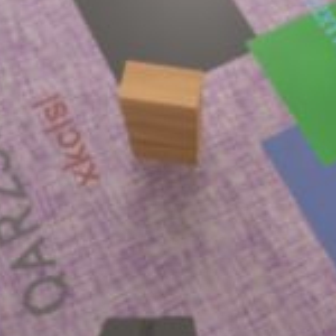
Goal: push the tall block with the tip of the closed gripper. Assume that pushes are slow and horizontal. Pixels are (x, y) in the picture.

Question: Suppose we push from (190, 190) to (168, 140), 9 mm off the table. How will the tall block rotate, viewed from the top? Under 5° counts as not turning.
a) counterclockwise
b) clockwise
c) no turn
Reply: a
